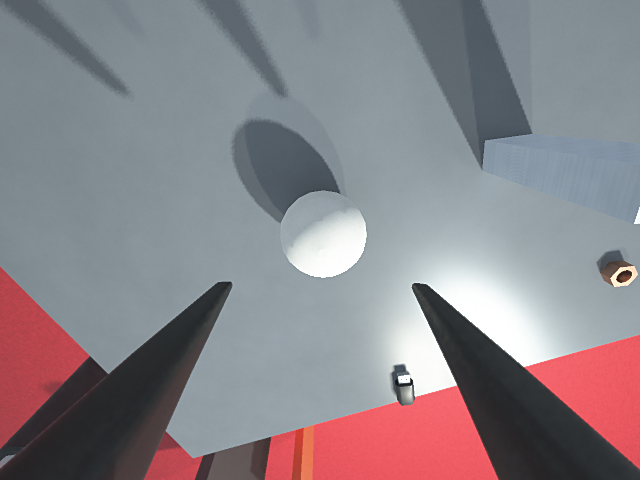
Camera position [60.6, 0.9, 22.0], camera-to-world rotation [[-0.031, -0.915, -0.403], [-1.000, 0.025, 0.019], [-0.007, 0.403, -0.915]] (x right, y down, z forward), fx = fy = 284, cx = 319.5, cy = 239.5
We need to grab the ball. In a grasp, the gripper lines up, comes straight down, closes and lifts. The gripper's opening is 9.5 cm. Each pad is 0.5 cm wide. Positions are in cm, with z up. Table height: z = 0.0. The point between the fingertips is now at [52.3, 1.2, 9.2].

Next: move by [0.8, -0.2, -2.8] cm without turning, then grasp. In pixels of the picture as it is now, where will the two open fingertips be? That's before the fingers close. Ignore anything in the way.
[247, 248] and [403, 250]

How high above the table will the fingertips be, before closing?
6.4 cm

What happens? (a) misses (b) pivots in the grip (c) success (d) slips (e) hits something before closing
a

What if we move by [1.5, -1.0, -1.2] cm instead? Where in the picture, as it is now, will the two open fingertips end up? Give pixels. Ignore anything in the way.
[253, 249] and [427, 251]

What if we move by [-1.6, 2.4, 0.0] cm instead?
[194, 310] and [365, 312]

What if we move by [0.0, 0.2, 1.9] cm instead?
[217, 306] and [420, 308]

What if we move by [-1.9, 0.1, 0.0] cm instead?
[235, 313] and [406, 315]

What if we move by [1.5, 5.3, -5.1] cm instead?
[173, 226] and [313, 227]

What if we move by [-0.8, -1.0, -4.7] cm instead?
[267, 257] and [405, 258]

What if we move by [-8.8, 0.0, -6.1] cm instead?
[269, 334] and [380, 335]

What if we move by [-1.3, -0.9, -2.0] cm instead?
[259, 284] and [414, 285]
